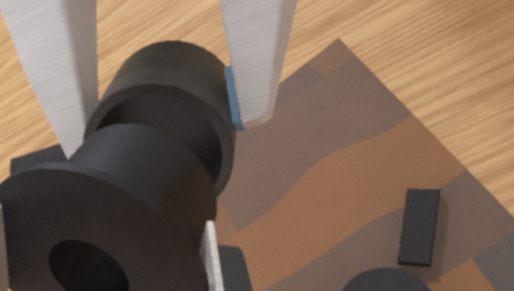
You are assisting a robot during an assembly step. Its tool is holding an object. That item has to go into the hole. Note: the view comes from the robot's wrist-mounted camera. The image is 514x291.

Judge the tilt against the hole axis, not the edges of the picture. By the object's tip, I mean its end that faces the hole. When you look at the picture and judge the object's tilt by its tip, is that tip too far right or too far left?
The tip is too far right.
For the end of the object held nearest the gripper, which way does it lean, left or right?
left
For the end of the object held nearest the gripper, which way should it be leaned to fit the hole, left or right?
right
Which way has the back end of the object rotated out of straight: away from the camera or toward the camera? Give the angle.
Away from the camera, 7°
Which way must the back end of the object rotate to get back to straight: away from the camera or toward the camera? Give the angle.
Toward the camera, 7°
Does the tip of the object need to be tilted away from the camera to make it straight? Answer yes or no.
yes
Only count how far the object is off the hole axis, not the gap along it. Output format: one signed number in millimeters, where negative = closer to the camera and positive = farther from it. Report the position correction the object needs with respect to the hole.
8.0
